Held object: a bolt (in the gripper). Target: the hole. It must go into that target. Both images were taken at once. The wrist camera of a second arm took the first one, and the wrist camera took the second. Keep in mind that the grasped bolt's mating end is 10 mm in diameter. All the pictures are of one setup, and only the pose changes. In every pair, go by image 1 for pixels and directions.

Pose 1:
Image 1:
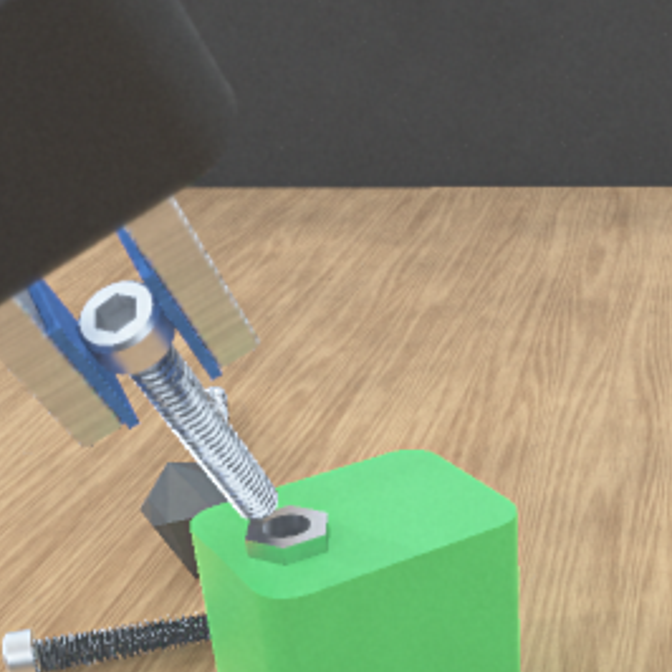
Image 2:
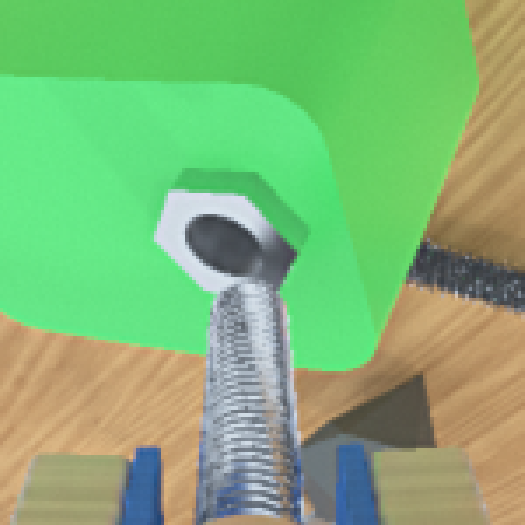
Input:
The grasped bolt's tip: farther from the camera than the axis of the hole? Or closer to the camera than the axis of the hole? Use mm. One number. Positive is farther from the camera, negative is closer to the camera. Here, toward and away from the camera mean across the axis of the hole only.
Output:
7.8
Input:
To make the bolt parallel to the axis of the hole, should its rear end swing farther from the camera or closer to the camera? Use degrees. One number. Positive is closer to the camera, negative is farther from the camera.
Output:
-30

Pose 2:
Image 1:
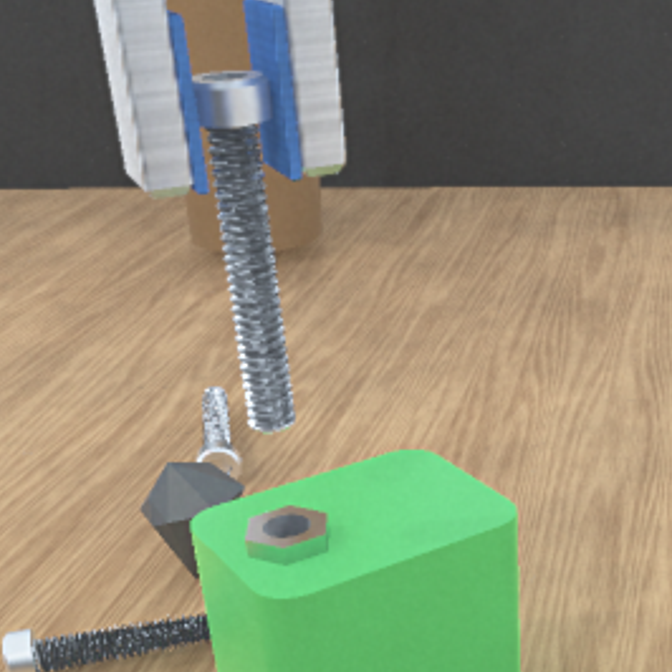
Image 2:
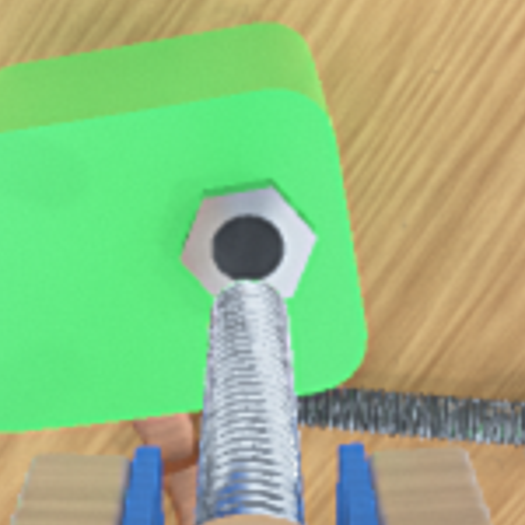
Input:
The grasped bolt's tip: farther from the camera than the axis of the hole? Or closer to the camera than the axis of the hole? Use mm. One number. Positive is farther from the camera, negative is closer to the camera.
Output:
0.0
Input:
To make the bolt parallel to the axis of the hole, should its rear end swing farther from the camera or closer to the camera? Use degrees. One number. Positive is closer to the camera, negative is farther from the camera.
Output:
0
